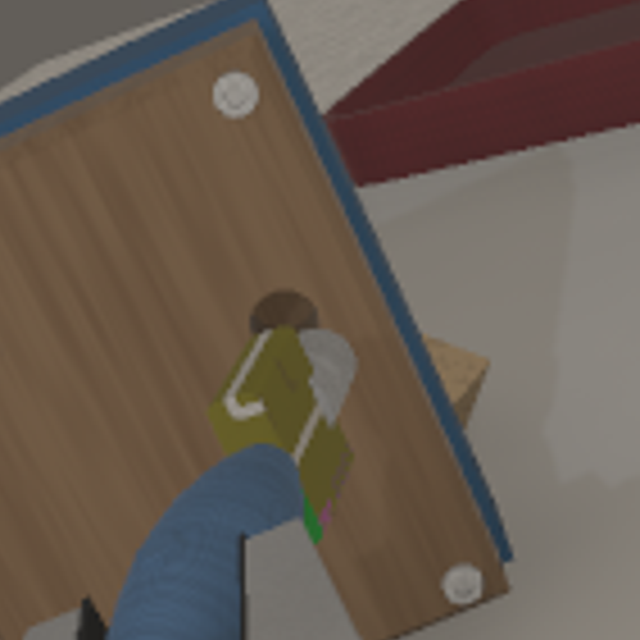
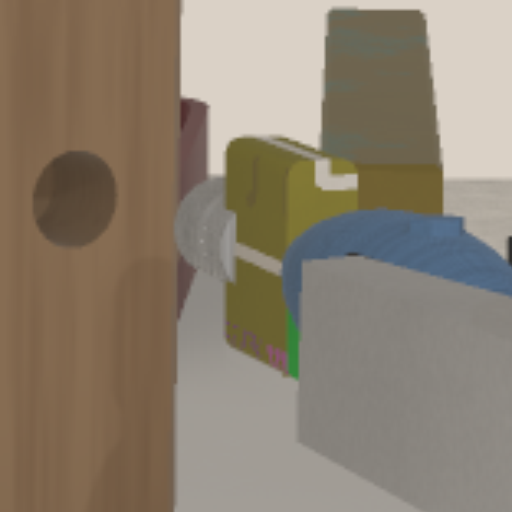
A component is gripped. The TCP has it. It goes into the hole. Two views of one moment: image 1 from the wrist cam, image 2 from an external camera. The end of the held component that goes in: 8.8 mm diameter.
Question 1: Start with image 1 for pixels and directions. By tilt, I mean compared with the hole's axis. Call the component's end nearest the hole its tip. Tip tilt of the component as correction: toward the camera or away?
As correction, the tip should be tilted 3.4° away from the camera.

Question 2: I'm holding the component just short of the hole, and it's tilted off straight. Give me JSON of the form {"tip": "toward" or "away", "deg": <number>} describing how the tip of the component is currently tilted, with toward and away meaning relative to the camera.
{"tip": "toward", "deg": 3.4}

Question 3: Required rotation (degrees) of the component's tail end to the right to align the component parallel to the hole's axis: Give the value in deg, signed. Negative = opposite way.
+15.1

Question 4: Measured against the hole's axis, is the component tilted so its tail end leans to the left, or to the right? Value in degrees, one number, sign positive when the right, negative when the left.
-15.1

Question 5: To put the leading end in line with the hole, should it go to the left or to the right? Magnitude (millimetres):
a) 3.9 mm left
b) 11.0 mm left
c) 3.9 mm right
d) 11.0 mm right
a

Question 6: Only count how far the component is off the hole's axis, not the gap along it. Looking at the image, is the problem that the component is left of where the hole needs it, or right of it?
It's right of it.

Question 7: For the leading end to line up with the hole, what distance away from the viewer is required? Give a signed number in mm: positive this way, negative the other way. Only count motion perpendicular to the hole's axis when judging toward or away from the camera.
+1.1
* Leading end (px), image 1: (320, 361)
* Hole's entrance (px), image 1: (284, 323)
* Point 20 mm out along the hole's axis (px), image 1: (289, 379)
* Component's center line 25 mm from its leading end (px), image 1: (272, 460)
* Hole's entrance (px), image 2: (75, 199)
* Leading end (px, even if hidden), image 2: (220, 225)
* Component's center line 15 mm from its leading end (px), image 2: (273, 248)
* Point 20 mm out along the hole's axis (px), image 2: (194, 230)
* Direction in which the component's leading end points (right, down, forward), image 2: [-0.36, -0.10, 0.93]
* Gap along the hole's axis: 18.0 mm
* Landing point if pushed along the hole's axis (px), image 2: (112, 197)
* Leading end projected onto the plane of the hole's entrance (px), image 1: (313, 312)

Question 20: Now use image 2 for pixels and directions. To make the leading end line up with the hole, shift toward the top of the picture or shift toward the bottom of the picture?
Down
